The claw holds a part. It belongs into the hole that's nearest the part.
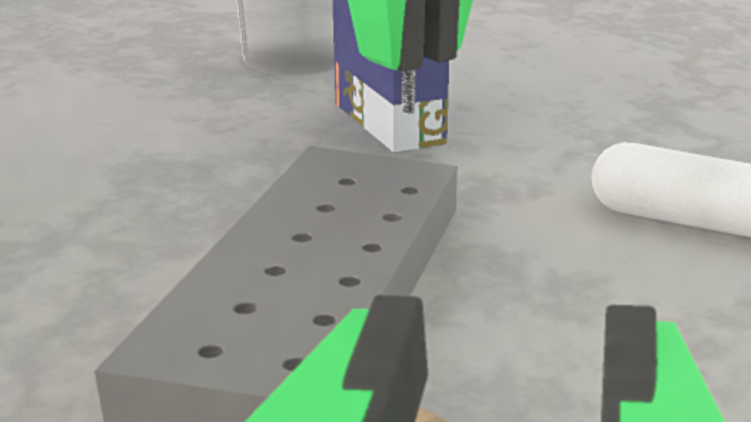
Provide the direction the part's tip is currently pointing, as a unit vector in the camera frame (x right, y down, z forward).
[-0.11, 0.84, 0.52]
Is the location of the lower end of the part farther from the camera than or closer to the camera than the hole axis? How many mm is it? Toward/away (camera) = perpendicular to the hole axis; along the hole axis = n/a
closer, 2.8 mm
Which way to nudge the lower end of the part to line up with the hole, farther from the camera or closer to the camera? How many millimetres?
farther, 2.8 mm
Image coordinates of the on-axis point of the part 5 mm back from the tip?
(408, 91)
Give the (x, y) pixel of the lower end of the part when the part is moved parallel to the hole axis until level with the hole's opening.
(407, 195)
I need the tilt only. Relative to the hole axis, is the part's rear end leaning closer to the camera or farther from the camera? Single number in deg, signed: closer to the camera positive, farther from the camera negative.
0
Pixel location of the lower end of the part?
(408, 112)
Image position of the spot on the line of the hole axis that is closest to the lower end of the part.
(410, 108)
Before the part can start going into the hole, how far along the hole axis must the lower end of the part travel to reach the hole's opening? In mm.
20.4 mm
